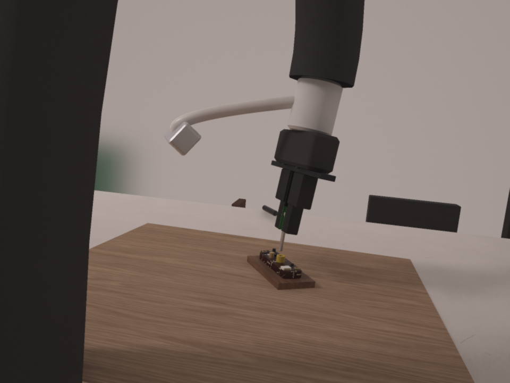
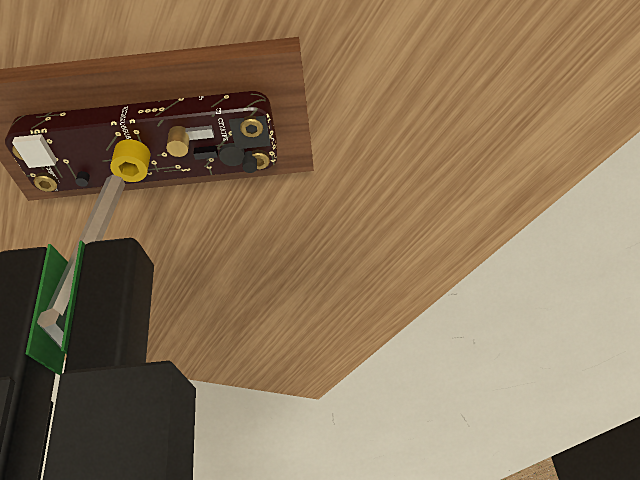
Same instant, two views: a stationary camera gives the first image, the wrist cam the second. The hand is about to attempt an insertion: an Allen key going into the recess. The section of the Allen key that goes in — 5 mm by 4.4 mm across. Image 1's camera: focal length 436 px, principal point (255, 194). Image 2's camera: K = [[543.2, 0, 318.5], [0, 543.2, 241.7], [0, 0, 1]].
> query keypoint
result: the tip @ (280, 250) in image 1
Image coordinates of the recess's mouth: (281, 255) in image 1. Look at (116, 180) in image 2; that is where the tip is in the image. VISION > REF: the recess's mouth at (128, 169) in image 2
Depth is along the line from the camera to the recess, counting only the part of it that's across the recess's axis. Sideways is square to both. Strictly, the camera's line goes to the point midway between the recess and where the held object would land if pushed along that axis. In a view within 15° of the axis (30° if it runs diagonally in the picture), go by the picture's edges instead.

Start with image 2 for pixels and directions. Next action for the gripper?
Swing the Allen key's tail end 8 degrees right and 4 degrees towards the camera, pivoting on its tip. Shift the Allen key 2.5 mm right and 1.1 mm away from the camera. Then push it straight in.
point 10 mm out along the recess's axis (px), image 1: (281, 247)
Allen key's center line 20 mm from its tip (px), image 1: (283, 234)
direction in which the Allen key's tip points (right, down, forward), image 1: [-0.14, 0.95, 0.29]
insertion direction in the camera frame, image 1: [-0.09, 0.98, 0.15]
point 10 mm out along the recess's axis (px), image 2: (123, 194)
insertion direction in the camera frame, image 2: [-0.07, -0.77, 0.63]
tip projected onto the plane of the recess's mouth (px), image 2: (120, 164)
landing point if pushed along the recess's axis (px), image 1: (279, 256)

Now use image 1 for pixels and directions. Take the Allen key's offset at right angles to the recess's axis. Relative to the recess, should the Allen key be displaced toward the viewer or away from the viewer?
Away from the viewer

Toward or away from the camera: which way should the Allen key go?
Away from the camera

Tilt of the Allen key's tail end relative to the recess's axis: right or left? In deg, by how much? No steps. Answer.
right, 4 degrees

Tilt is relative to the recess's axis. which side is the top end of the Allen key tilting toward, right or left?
right

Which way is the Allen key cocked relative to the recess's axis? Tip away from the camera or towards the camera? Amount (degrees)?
away, 8 degrees

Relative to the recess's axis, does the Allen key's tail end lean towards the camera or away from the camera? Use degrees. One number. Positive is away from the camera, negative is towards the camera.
-8
